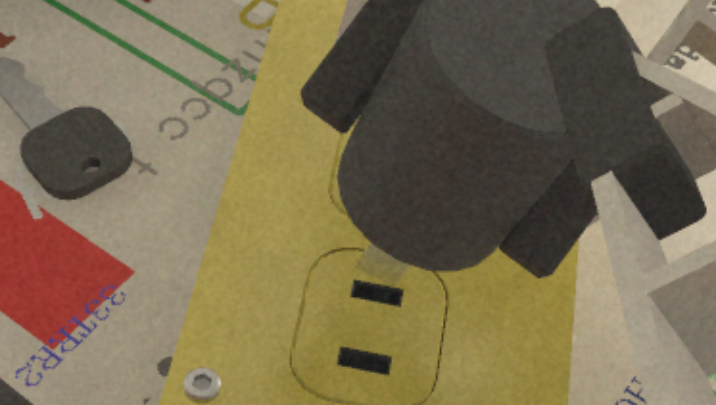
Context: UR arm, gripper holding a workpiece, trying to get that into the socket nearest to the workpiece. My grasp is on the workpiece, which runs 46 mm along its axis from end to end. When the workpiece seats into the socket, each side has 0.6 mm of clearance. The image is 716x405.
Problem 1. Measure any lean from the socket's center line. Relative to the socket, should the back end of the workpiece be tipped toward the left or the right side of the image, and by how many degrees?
Toward the left side, 12.9 degrees
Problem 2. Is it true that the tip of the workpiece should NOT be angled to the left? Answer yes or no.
yes
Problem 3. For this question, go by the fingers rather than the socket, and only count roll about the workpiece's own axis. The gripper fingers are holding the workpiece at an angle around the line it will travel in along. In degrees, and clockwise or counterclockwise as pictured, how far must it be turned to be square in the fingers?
13.7 degrees, clockwise
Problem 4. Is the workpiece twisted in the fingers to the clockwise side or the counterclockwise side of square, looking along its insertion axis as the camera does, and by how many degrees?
the counterclockwise side, 13.7 degrees
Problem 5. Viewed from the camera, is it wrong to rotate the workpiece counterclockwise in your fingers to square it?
Yes
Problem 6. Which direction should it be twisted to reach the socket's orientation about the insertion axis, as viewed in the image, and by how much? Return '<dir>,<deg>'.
counterclockwise,8.3
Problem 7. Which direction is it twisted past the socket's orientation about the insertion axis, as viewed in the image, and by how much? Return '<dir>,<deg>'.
clockwise,8.3
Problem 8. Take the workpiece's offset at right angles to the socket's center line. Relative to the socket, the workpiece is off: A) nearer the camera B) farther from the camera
B
